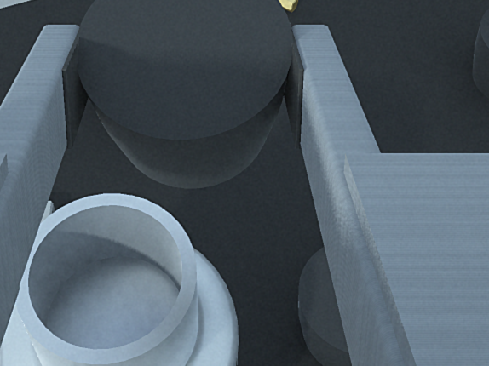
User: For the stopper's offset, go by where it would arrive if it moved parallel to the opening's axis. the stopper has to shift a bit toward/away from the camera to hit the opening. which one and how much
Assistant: toward, 8.7 mm
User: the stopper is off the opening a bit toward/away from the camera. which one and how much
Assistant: away, 8.7 mm
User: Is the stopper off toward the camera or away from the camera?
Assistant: away from the camera
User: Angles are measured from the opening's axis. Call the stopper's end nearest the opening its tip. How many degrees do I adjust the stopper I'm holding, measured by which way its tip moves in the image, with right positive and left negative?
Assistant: -3°
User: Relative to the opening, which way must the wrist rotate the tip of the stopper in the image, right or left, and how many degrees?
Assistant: Left, 3 degrees
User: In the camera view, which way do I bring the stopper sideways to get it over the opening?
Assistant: To the left
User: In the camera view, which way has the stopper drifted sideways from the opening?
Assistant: To the right
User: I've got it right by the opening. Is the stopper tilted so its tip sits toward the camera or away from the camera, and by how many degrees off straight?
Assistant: Tip away from the camera, 7°
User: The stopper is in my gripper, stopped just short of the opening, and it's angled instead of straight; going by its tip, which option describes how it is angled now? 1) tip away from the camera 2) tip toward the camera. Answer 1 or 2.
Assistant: 1
